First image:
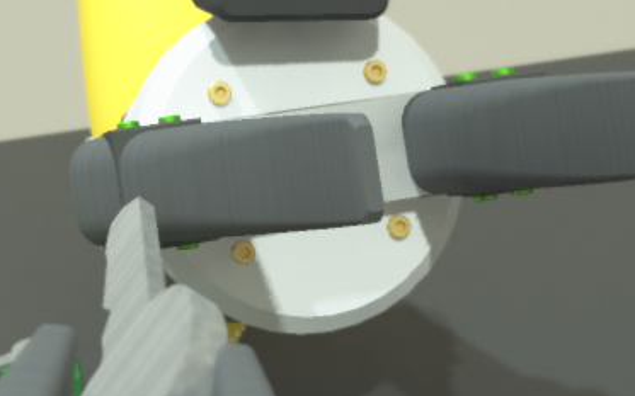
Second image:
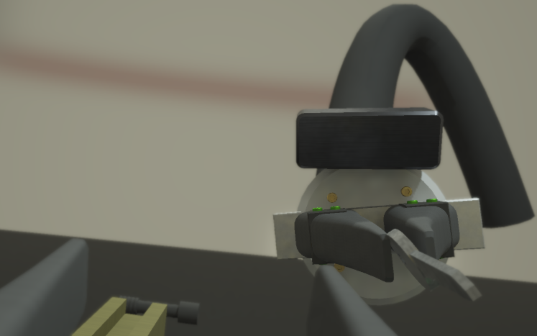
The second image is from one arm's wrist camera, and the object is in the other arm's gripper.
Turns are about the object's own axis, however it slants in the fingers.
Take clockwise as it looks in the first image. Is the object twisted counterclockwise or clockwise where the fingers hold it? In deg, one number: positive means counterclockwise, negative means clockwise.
-29
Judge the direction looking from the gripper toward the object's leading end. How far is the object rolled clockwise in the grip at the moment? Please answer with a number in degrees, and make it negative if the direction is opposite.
+29
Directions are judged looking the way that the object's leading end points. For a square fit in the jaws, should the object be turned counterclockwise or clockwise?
counterclockwise
